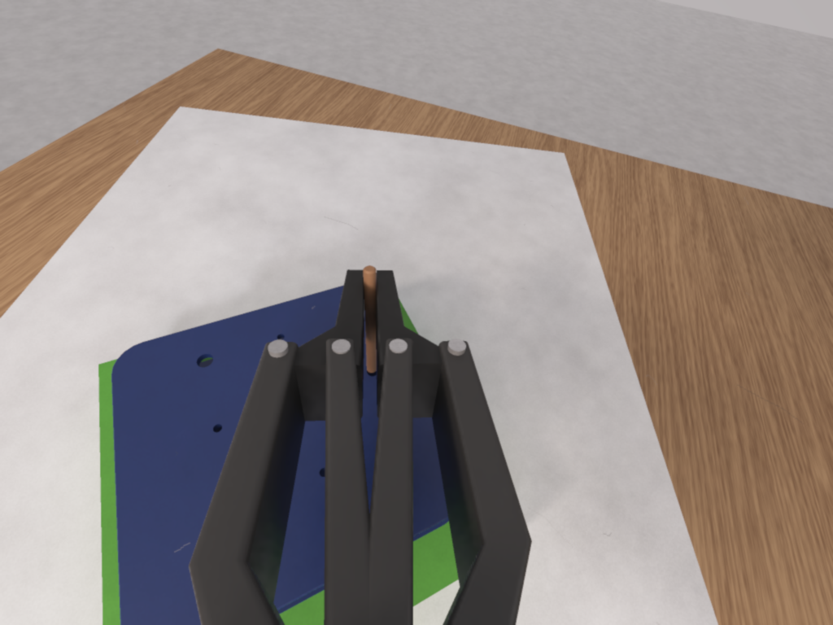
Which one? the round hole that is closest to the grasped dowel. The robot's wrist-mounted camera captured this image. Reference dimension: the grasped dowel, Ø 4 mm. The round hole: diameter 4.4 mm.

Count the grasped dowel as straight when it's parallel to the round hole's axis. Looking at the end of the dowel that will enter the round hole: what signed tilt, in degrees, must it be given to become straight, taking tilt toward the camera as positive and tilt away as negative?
-8°
